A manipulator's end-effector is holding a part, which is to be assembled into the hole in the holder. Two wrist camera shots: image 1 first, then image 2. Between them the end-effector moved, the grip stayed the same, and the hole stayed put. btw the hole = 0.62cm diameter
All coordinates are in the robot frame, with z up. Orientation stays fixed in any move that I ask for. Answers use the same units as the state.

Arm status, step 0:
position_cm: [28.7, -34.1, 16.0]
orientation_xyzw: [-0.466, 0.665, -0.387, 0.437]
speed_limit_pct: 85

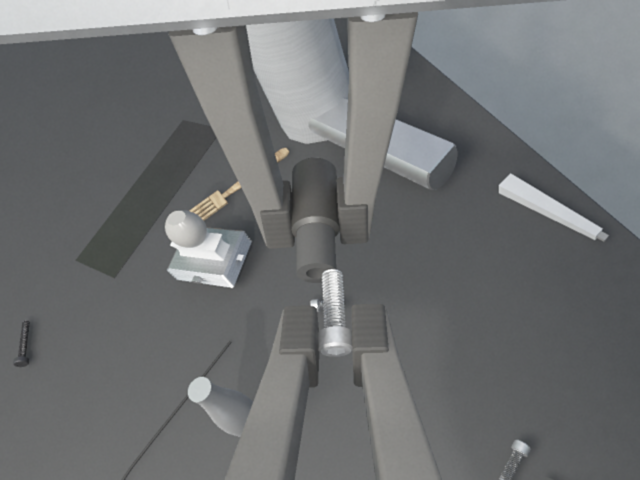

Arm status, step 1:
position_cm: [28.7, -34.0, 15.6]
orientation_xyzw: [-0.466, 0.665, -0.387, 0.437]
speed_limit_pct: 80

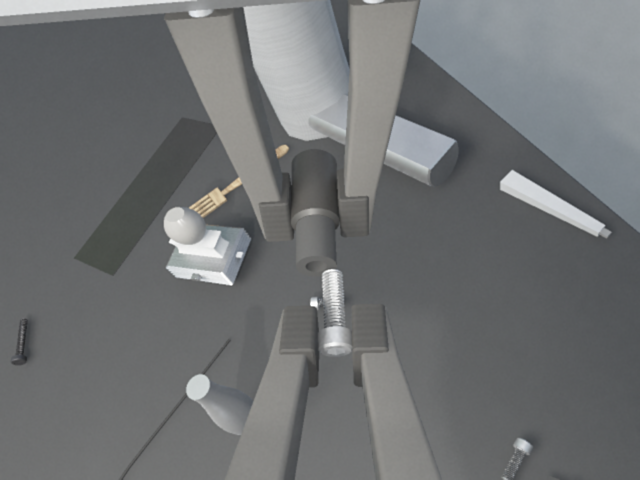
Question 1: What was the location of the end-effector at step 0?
[28.7, -34.1, 16.0]
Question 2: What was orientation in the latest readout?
[-0.466, 0.665, -0.387, 0.437]
